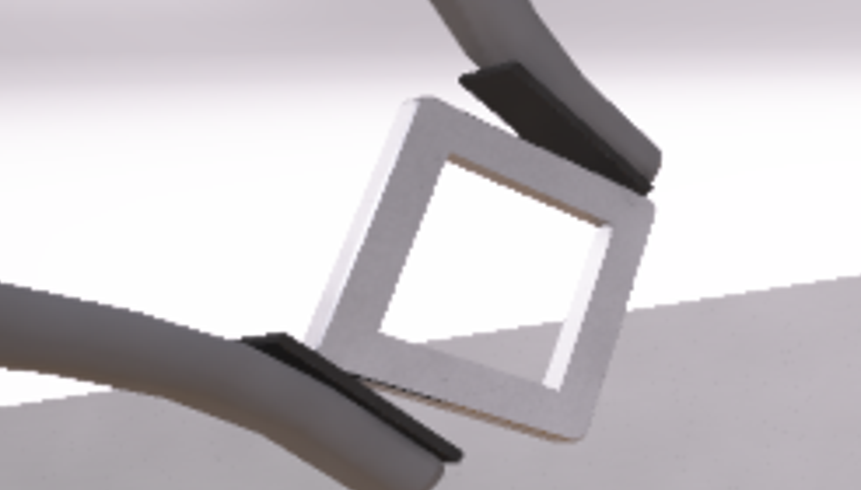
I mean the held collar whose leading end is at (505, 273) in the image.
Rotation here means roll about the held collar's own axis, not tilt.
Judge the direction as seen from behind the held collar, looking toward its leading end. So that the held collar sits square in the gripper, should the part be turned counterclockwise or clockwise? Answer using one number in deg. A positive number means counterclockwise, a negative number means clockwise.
+17
